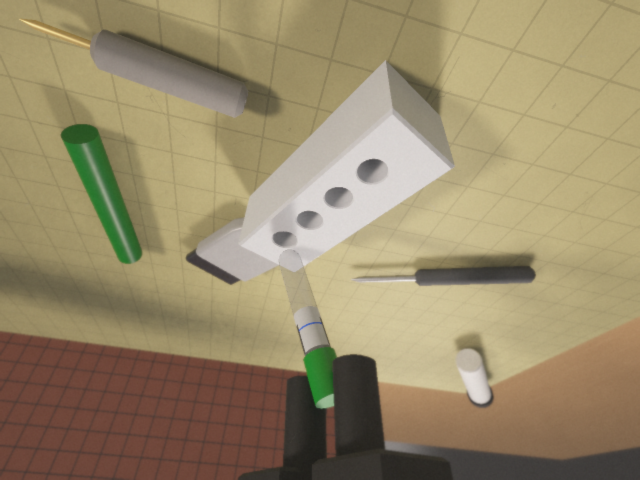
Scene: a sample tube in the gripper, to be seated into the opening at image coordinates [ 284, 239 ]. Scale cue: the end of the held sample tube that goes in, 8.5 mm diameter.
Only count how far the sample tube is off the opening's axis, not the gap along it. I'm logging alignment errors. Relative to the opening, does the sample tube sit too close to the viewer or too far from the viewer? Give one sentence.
It sits too far from the viewer.
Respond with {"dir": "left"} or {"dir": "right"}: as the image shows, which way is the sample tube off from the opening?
{"dir": "right"}
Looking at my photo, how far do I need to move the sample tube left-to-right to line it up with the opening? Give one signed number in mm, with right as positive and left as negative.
-1.6 mm
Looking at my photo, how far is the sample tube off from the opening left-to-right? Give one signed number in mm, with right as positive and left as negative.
+1.6 mm
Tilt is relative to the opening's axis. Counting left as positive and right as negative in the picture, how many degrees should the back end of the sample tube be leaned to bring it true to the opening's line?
18°
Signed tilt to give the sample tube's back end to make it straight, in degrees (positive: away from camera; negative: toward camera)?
+7°
